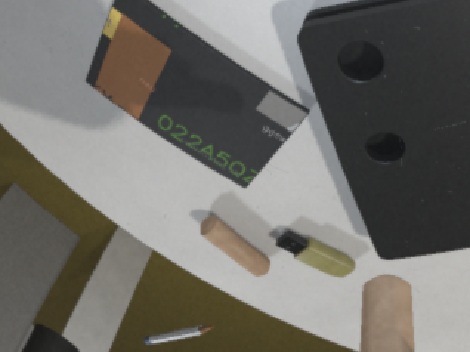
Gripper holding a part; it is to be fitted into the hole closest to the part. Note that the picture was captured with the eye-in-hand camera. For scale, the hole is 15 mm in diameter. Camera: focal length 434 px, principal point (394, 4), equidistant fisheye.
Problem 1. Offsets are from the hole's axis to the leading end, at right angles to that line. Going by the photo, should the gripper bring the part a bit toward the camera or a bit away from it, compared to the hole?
A bit away from the camera, 1.2 mm.
